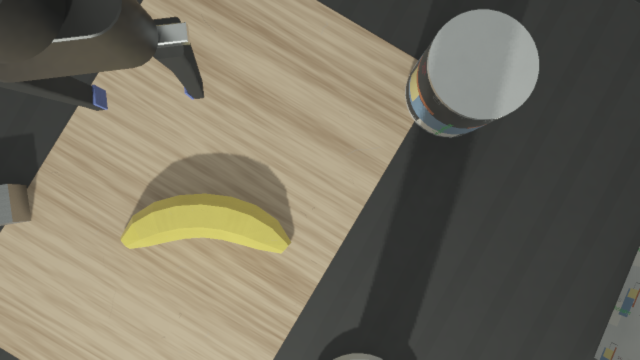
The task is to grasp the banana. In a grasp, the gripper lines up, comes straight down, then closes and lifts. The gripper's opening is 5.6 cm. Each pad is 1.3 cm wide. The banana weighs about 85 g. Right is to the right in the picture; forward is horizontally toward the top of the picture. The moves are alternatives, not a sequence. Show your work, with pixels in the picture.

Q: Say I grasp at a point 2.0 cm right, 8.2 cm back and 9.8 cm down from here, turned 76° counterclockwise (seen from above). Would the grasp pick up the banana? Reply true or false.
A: Open fingertips: [201, 249] and [210, 181]
Their height above the table: 1.2 cm
Way in: clear.
The fingers overlap it by 1.9 cm from their tips.
Width at the pads: 3.6 cm
Once gripped, the pads press on it about 5° from head-on.
Weight: about 85 g
Center of mass: [204, 222], 0.6 cm horizontally from the middle of where it's gripped
The pads can hold that.
Answer: true

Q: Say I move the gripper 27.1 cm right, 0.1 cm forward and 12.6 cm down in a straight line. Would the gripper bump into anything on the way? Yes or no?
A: Path of the gripper's tip: [149, 95] to [499, 120]
Height above the table: 11.0 cm to -1.6 cm
After 15.9 cm, a finger hits the can at [430, 77].
Answer: Yes

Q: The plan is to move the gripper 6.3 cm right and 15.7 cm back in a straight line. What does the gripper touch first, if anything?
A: Path of the gripper's tip: [149, 95] to [243, 332]
Height above the table: 11.0 cm to 11.0 cm
Nothing is in the way.
Answer: Nothing
